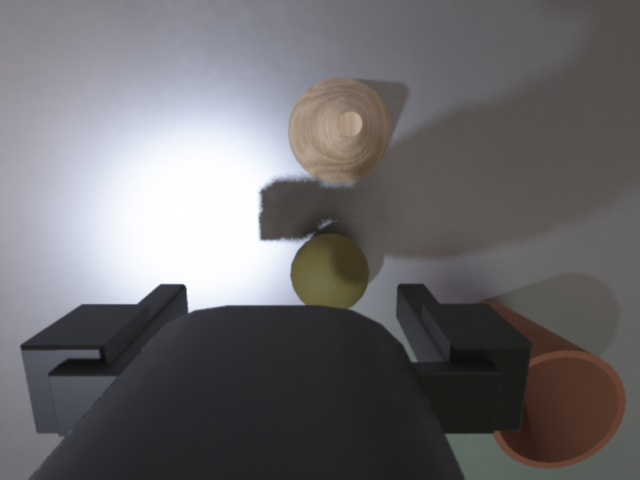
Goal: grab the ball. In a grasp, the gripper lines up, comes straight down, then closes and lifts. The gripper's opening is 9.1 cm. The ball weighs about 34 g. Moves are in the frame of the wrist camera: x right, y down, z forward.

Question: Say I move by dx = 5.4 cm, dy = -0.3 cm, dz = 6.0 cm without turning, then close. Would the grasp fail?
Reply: Yes

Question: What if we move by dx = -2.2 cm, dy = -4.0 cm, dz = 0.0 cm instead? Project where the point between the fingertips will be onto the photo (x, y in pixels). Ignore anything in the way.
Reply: (243, 210)

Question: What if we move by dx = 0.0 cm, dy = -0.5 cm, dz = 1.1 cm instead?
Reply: (293, 285)

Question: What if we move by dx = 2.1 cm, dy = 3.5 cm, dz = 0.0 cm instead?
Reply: (339, 380)
